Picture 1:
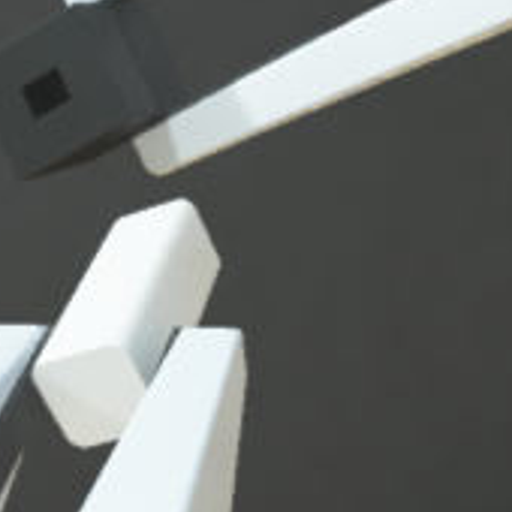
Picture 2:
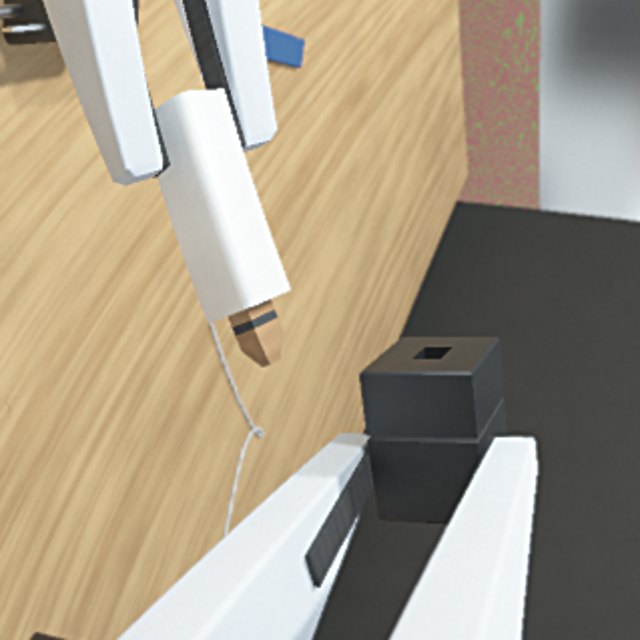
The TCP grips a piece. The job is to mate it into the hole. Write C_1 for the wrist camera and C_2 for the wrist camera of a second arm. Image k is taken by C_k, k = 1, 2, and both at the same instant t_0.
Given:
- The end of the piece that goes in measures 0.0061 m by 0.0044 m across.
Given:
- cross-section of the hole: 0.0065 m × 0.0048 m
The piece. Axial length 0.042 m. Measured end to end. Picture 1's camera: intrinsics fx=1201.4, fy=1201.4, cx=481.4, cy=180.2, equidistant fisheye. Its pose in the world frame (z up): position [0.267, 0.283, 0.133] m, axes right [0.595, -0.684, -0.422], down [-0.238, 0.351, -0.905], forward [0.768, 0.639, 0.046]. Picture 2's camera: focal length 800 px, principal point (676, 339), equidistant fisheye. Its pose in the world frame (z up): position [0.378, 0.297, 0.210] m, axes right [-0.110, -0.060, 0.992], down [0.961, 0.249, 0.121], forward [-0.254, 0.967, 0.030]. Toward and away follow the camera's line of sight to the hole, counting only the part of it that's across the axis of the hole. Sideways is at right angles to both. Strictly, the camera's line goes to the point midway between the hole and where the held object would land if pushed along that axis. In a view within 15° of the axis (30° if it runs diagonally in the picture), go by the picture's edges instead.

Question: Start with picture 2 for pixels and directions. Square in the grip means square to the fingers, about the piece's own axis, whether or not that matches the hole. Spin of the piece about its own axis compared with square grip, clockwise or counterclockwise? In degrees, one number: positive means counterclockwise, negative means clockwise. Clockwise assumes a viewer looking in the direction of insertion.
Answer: 18
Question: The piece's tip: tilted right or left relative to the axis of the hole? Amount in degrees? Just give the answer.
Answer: Right, 16°
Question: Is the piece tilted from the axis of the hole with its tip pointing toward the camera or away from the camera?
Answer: Toward
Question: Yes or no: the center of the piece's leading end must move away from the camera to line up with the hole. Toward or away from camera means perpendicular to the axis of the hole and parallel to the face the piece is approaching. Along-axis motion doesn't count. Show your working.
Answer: Picture 2: tip at (271, 363), hole at (432, 352)
Picture 1: tip at (182, 213), hole at (45, 93)
Let g be the gap along the axis, d the offset away from picture 2's camera, and s the offset to the right in picture 2
s ≈ -25.6 mm
In picture 2 it looks 0.5 mm out along the axis: 0.96 g + 0.27 d + 0.03 s = 0.5
In picture 1 it looks 18.3 mm across the axis (down is positive): 0.68 d - 0.73 s = 18.3
Solving: g = 1.5 mm, d = -0.6 mm
So: Yes
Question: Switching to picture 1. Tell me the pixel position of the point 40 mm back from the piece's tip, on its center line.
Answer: (101, 385)
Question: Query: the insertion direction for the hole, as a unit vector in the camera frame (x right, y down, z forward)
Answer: [0.12, -0.14, 0.98]
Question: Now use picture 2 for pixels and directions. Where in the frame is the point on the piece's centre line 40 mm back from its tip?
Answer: (185, 117)
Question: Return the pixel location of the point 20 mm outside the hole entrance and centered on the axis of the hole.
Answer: (423, 226)
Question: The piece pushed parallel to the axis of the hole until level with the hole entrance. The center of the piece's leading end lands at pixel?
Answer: (272, 373)
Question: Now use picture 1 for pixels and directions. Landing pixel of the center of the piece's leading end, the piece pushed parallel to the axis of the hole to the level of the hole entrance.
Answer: (186, 211)
